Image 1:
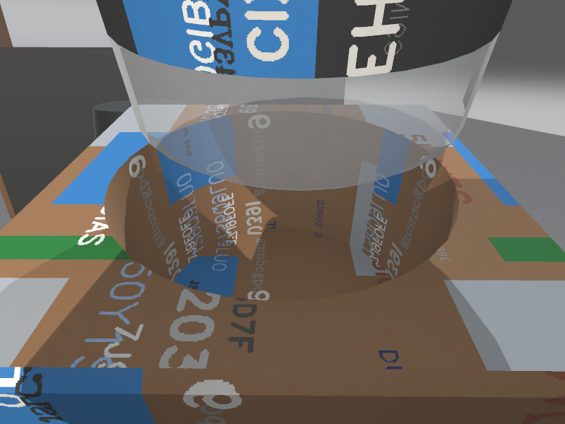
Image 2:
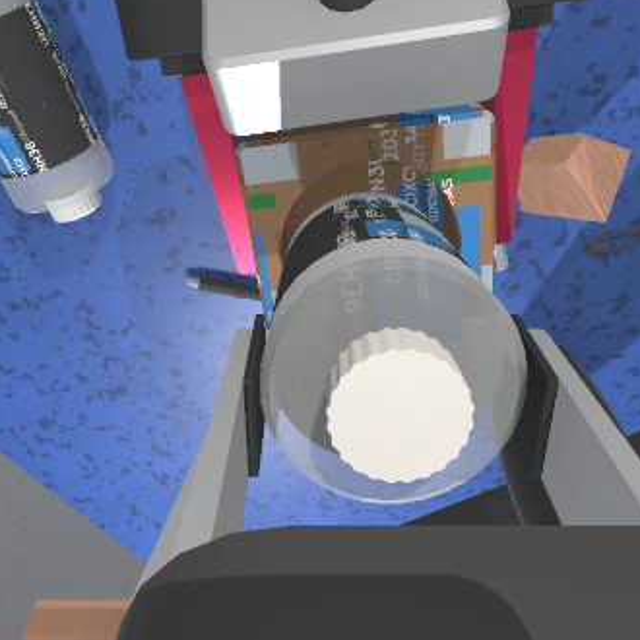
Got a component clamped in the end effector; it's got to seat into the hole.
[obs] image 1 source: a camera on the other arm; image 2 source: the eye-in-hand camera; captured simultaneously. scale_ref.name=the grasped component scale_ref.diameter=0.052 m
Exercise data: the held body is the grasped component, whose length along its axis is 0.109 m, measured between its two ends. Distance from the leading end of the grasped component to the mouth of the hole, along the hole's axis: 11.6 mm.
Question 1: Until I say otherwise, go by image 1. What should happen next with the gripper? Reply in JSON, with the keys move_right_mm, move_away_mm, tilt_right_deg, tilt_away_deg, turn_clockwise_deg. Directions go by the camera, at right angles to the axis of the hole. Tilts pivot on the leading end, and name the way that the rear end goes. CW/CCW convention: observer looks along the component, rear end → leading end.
{"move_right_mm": -2.8, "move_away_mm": -3.4, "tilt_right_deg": 0, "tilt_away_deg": 7, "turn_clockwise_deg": 0}
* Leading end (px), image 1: (297, 100)
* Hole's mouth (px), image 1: (281, 169)
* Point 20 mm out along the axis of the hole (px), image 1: (280, 51)
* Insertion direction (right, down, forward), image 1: [0.00, 0.81, 0.59]
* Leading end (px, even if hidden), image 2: (365, 274)
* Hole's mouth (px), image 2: (370, 251)
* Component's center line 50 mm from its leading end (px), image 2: (376, 320)
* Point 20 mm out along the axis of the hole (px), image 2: (375, 272)
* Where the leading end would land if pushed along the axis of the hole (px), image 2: (363, 261)
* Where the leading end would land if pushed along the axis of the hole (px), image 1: (296, 161)
